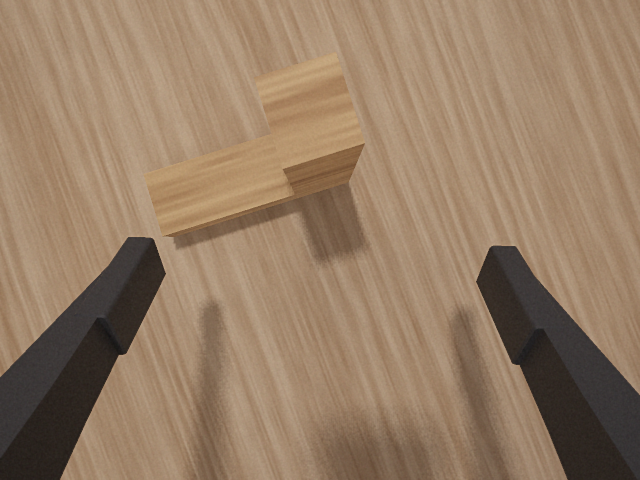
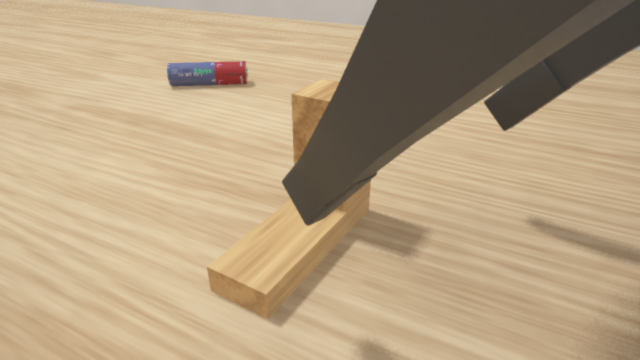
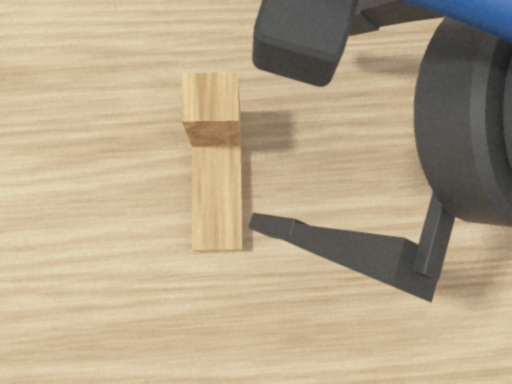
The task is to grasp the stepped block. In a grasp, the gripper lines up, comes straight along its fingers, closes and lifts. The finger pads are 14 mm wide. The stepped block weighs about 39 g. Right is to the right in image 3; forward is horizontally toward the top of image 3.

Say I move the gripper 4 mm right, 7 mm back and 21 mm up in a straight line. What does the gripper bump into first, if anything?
Nothing
